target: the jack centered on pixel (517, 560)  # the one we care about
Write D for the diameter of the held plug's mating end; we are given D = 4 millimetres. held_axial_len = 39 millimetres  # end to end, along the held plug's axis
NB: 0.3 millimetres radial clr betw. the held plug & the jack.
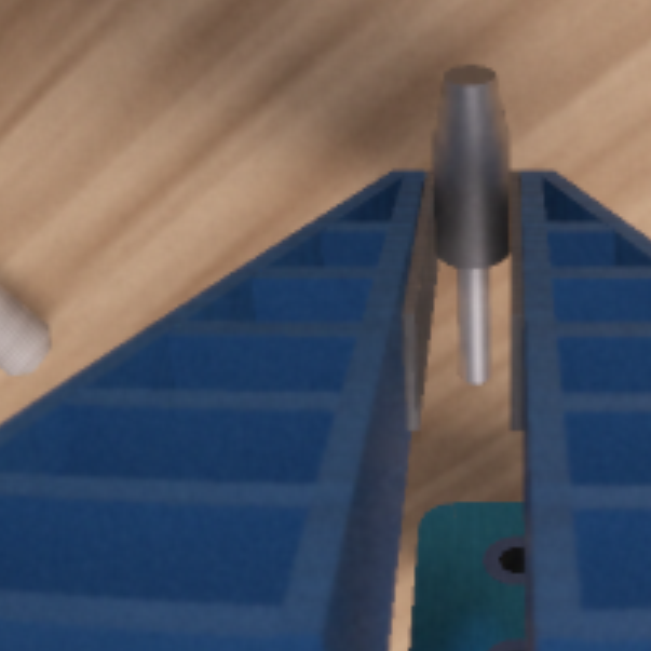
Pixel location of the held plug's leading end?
(475, 377)

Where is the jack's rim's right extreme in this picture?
(536, 560)

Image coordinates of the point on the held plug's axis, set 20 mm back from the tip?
(472, 234)

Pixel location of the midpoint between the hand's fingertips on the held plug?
(473, 219)

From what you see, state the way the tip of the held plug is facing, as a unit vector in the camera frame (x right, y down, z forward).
[0.00, 0.86, 0.51]

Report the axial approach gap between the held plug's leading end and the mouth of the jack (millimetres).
23

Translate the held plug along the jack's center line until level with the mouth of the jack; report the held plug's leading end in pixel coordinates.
(478, 515)

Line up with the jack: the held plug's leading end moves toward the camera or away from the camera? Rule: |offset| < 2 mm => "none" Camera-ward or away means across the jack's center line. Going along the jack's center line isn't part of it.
Toward

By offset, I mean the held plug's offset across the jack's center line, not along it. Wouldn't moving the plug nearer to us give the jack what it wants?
Yes
